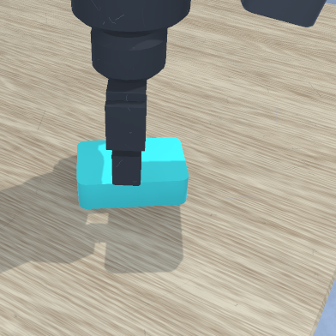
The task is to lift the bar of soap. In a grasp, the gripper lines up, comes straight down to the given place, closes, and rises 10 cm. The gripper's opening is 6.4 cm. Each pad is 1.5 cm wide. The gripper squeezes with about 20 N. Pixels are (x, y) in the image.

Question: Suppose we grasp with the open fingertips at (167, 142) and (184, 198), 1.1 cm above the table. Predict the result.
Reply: It's held firmly, and lifts cleanly.
